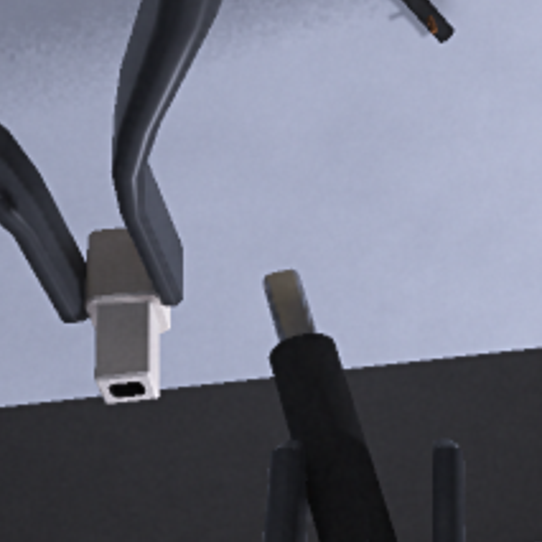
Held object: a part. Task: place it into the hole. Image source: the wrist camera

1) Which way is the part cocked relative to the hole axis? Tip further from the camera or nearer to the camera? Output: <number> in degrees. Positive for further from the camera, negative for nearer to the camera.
1
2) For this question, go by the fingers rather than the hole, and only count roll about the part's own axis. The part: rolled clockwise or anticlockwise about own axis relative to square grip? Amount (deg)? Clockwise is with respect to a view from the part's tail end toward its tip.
Can't tell exactly from this view: probably between 11° clockwise and 19° anticlockwise. I'd look again from closer, or from another side.
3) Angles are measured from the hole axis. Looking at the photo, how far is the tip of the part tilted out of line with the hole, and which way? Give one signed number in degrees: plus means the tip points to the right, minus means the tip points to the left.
-9°
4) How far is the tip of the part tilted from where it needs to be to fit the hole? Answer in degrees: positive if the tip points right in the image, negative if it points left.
-9°
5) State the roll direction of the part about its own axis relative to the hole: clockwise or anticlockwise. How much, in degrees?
Hard to tell from this view: somewhere between 10° clockwise and 20° anticlockwise. I'd look again from closer, or from another side.
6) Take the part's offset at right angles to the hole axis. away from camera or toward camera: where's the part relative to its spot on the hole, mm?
toward camera, 22.9 mm
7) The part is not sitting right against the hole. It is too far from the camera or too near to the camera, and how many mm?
Too near to the camera, by 22.9 mm.
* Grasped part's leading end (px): (280, 278)
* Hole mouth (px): (127, 389)
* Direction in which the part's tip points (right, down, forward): [-0.28, -0.81, 0.52]
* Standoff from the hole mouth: 1.6 mm
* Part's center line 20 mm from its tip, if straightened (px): (291, 425)
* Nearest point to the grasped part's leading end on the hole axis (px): (127, 399)
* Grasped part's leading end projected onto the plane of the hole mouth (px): (280, 268)
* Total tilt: 9°
